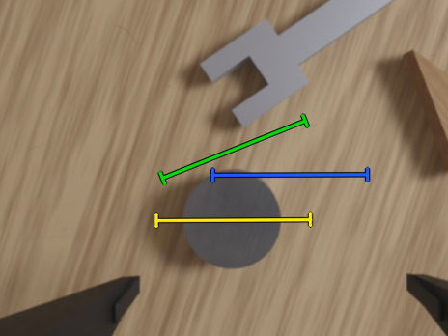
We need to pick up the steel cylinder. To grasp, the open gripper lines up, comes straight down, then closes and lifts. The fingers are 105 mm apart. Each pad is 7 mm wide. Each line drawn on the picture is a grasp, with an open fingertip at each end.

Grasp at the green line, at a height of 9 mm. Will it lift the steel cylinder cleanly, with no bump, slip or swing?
No
